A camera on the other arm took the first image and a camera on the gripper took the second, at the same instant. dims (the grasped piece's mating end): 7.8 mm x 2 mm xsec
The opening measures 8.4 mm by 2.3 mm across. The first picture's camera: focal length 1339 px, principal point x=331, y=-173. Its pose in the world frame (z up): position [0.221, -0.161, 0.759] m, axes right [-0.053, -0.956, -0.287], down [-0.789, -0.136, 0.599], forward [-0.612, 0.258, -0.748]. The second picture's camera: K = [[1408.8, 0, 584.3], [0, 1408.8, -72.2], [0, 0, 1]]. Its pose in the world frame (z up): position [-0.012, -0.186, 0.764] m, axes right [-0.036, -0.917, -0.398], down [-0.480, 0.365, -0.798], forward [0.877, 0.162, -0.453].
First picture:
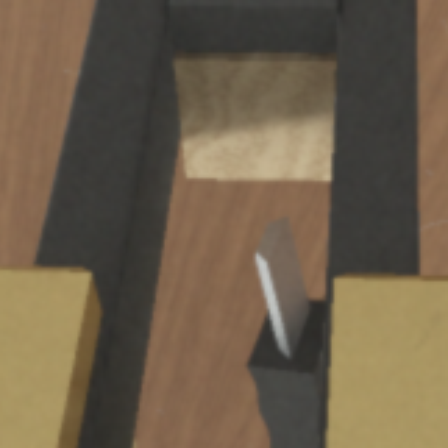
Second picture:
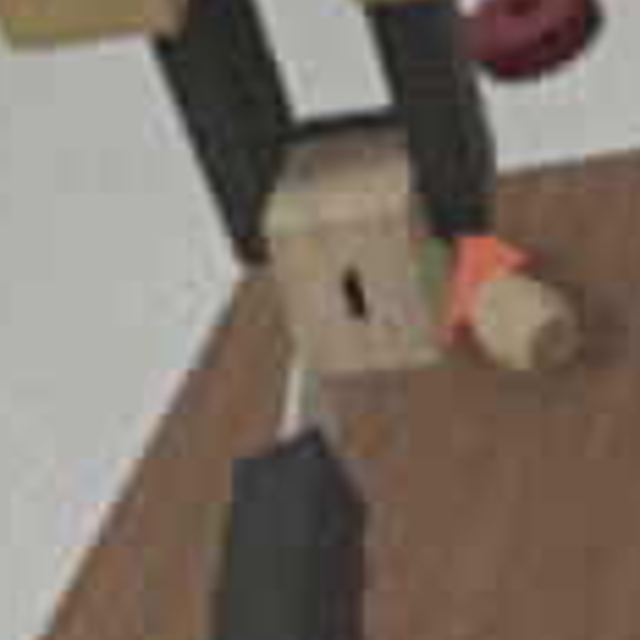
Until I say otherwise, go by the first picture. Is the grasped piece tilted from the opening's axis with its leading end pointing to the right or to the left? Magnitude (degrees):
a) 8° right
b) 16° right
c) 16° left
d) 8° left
d
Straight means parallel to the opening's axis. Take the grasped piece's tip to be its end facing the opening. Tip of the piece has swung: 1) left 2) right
1
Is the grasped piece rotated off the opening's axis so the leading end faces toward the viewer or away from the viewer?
away
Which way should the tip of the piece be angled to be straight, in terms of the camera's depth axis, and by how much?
Toward the camera, 5°
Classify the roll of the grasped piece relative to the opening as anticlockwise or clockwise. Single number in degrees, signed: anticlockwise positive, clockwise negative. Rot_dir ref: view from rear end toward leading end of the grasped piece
13
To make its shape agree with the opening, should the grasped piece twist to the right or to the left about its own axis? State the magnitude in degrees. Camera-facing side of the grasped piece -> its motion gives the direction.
right, 13°
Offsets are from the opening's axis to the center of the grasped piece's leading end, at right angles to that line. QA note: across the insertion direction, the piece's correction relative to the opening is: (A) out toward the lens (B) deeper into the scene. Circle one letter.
B
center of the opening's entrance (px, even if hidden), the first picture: x=272, y=106
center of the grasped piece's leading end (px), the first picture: x=269, y=238
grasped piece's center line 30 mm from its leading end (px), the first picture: x=314, y=416
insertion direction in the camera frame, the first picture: [-0.02, -0.85, -0.52]
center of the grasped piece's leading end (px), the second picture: x=312, y=383
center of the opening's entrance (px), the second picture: x=354, y=295
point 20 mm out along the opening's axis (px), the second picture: x=322, y=421
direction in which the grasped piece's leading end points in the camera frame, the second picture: [-0.13, -0.30, 0.95]
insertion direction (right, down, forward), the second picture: [0.01, -0.39, 0.92]
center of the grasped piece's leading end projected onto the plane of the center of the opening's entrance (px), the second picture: x=341, y=275
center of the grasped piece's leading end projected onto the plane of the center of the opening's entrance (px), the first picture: x=262, y=125
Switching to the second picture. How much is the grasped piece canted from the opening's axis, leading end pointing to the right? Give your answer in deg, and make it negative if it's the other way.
-6
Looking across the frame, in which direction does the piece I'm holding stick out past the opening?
To the left.
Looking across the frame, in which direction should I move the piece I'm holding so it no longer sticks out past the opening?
To the right.
